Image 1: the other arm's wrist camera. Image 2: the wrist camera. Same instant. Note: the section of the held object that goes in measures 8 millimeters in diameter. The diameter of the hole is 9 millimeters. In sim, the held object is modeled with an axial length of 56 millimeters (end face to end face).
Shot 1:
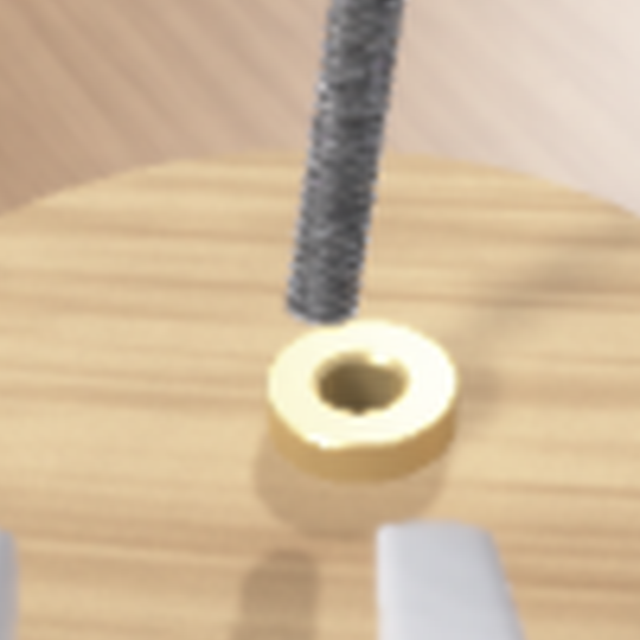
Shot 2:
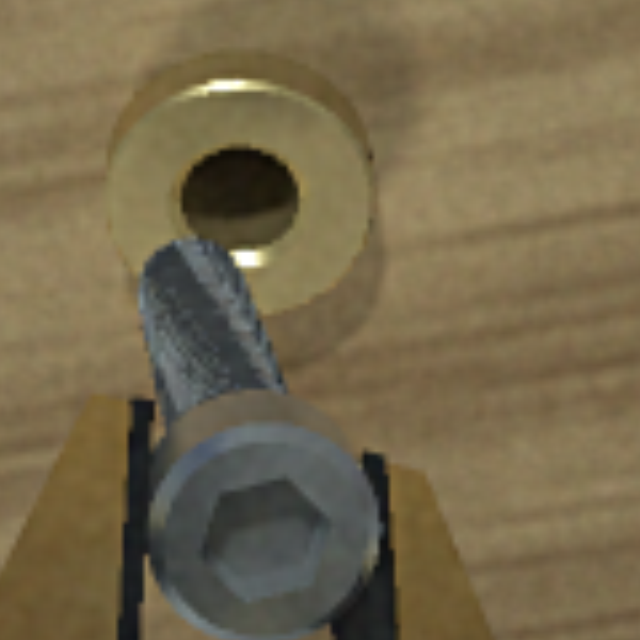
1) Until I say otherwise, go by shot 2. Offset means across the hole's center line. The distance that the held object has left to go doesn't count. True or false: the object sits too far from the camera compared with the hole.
True

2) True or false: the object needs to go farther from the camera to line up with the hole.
False

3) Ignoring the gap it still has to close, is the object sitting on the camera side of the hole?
No

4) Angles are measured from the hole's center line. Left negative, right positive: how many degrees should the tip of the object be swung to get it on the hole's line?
5°

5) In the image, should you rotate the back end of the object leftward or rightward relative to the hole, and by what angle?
Leftward, 5°

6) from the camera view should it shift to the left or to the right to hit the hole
to the right

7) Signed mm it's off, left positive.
4 mm

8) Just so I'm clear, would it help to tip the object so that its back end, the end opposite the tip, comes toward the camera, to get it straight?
No

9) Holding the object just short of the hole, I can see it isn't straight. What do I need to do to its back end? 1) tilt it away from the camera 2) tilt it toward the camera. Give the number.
1
